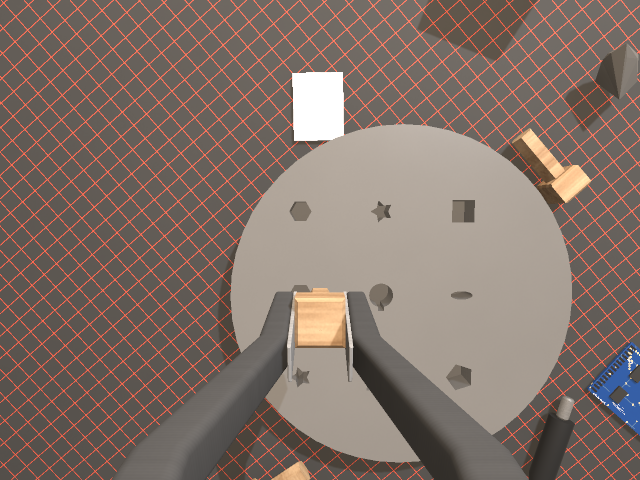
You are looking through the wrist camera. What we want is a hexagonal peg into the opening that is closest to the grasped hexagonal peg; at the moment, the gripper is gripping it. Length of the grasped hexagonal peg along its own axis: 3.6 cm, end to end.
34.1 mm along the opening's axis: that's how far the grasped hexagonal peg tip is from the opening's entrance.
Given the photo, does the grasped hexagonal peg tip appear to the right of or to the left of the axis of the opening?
right
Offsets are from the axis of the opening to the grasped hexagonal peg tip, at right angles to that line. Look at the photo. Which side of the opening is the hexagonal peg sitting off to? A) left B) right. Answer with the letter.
B
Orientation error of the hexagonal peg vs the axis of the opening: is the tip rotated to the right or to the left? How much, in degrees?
0°
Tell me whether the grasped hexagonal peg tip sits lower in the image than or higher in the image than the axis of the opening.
higher
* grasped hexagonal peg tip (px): [320, 300]
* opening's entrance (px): [300, 295]
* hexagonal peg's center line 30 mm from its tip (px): [320, 318]
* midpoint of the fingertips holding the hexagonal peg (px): [320, 306]
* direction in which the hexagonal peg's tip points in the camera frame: [0.00, -0.07, 1.00]
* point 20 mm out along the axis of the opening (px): [298, 304]
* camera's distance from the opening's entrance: 20.0 cm
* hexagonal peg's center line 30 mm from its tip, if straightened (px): [320, 318]
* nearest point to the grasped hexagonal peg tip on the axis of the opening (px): [296, 311]
